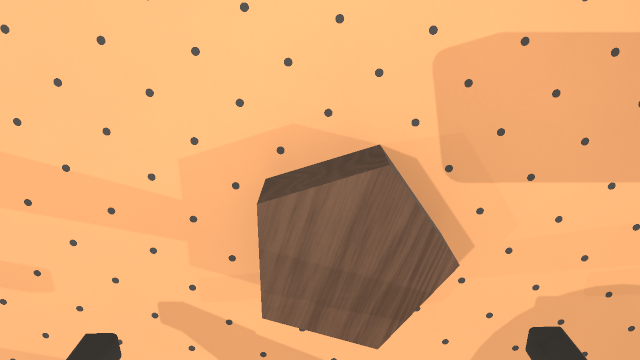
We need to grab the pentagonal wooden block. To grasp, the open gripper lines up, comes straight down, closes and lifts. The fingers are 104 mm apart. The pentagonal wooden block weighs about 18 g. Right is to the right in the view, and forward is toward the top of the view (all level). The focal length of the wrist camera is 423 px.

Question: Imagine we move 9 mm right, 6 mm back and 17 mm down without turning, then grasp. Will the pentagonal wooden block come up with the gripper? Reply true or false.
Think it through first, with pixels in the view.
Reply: Open fingertips: (178, 320) and (527, 314)
Their height above the table: 3 mm
Way in: clear.
The fingers overlap it by 14 mm from their tips.
They only catch its edge, so the first finger pushes it aside.
Answer: false
